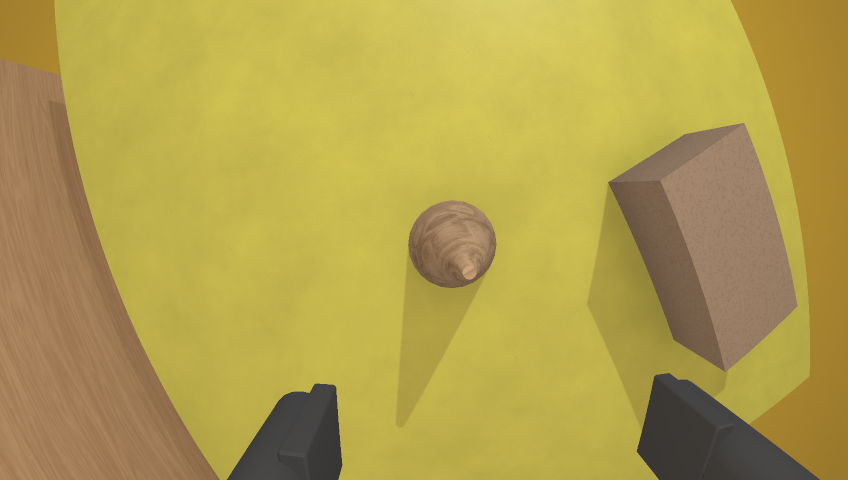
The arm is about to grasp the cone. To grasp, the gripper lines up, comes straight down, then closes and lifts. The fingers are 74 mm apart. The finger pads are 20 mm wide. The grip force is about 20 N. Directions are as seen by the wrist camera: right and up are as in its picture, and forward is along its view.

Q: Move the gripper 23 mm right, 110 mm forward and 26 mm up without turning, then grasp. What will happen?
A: It's held firmly, and lifts cleanly.
